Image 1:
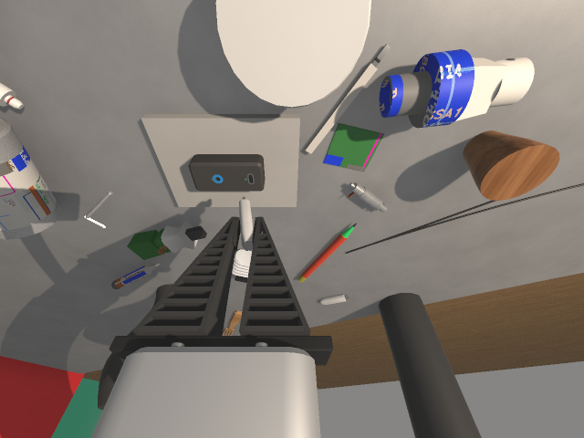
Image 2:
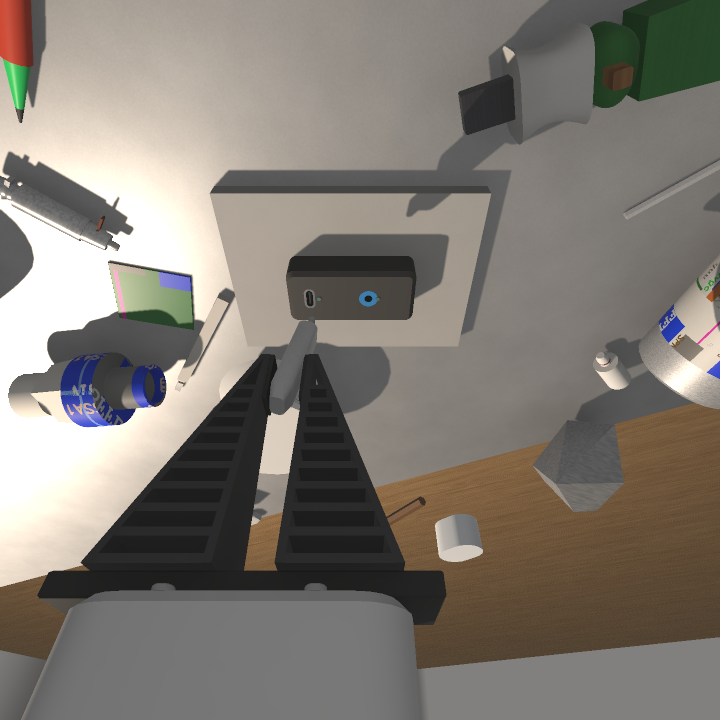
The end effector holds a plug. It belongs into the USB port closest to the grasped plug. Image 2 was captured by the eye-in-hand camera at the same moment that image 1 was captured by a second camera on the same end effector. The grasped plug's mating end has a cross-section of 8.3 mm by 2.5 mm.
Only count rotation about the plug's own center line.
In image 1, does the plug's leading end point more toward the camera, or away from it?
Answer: Away
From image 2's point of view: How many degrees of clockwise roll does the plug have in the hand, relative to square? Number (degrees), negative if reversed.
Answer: 7
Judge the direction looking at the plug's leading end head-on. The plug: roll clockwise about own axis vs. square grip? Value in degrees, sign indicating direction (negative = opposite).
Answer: -7
